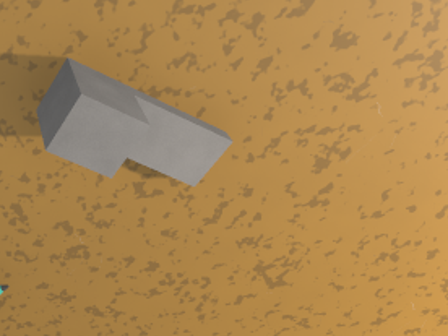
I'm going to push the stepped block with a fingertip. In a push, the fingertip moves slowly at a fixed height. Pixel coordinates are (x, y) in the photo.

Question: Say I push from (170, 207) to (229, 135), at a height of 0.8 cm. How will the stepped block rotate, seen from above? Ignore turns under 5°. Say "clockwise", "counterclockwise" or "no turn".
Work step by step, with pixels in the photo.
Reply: In the photo, it goes mostly up.
The center of mass is at (112, 123). Projected to the push's height, it's at (109, 115).
The push's line passes right of the center of mass.
Pushing up, right of the center of mass, turns it counterclockwise.
Answer: counterclockwise
